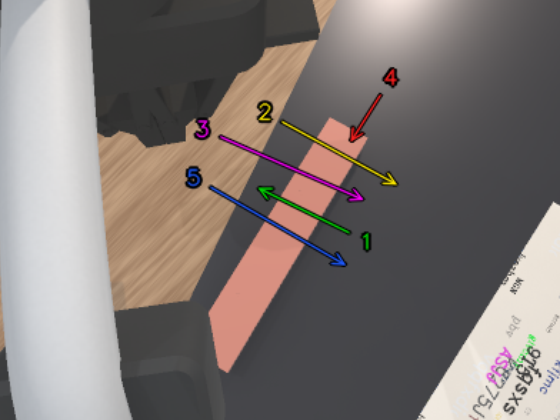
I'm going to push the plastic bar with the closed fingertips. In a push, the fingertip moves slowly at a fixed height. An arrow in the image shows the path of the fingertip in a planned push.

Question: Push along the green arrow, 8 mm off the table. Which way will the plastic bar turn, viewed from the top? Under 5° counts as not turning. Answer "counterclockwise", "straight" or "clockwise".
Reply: counterclockwise
